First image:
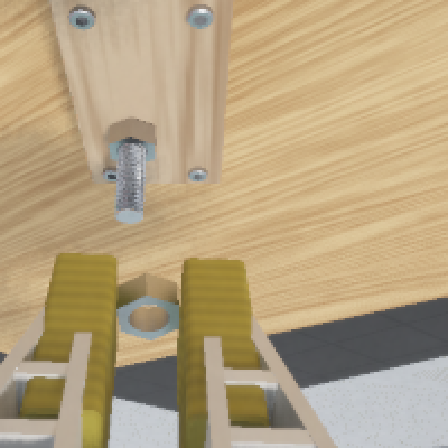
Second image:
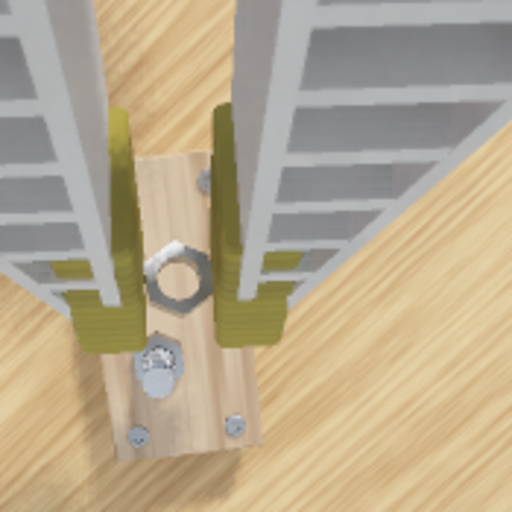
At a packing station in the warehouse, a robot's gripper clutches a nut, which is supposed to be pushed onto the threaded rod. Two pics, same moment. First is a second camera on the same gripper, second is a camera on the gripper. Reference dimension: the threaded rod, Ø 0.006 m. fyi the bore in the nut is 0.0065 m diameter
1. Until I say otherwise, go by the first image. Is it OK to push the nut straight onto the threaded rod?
No. Swing the nut's tail end 3.1 deg left and 19.8 deg to the far side, pivoting on its leading end. Move the nut 4.1 mm left and 22.8 mm to the far side. Then slide it straight on.

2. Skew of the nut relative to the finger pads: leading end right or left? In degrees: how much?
3.4 deg left
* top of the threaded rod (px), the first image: [128, 217]
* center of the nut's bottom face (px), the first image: [148, 294]
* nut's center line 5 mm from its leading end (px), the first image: [149, 318]
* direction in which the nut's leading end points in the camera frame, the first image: [-0.03, -0.75, 0.67]
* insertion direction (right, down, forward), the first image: [0.04, -0.93, 0.38]
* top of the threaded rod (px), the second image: [157, 383]
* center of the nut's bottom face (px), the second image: [177, 283]
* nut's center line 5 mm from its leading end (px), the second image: [179, 277]
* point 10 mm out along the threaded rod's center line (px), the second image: [156, 399]
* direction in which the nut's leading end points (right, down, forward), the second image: [-0.11, 0.11, 0.99]
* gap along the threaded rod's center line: 26.0 mm
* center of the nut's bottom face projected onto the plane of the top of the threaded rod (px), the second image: [176, 259]
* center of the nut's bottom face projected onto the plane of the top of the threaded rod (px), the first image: [153, 157]
